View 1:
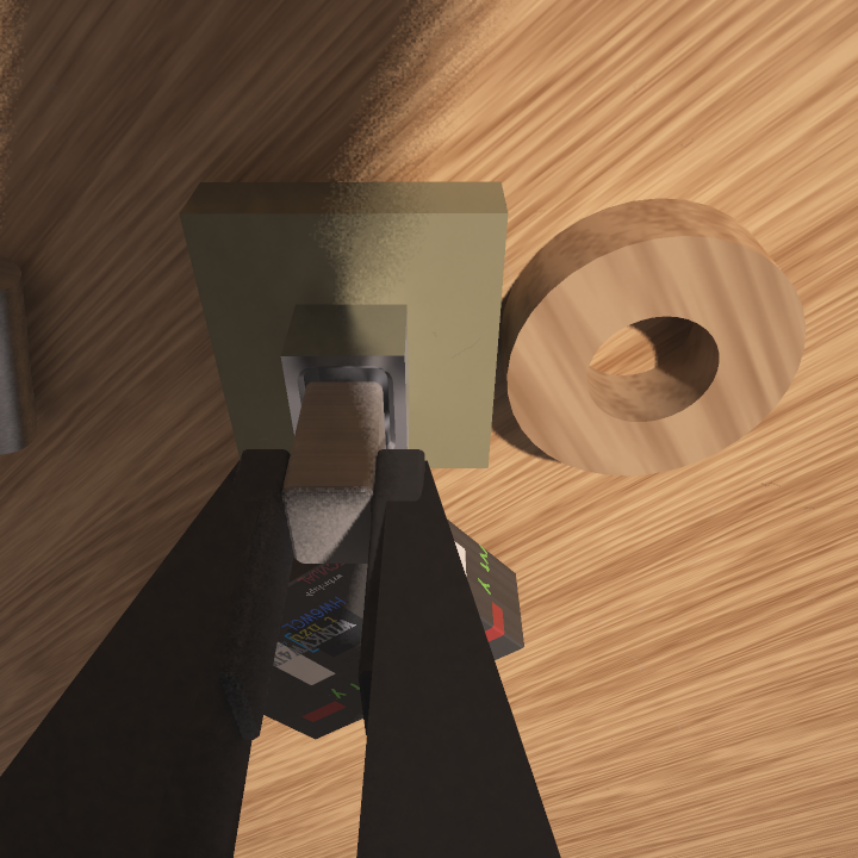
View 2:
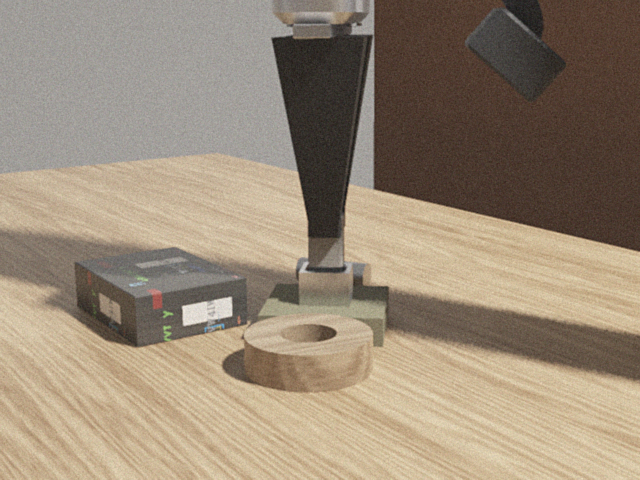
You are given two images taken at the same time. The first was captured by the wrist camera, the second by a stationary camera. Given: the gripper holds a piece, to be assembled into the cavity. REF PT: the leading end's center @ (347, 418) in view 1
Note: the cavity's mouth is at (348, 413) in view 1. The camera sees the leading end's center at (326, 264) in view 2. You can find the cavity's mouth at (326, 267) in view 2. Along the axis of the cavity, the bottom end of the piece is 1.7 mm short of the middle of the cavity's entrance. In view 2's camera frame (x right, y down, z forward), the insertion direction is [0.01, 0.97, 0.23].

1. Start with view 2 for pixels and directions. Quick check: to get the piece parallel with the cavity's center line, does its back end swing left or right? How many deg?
0°
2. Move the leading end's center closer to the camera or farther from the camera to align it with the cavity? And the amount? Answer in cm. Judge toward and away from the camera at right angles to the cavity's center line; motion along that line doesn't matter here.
0.00 cm
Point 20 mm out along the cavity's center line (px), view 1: (337, 491)
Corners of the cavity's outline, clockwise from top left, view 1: (301, 371), (387, 370), (391, 451), (313, 451)
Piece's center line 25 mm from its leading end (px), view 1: (332, 521)
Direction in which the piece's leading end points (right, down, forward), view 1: [0.00, -0.65, 0.76]
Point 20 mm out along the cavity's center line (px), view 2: (326, 229)
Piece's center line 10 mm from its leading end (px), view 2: (326, 245)
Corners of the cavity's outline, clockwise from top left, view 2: (309, 263), (346, 264), (343, 271), (305, 271)
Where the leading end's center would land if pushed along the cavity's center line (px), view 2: (326, 267)
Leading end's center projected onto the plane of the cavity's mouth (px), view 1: (348, 412)
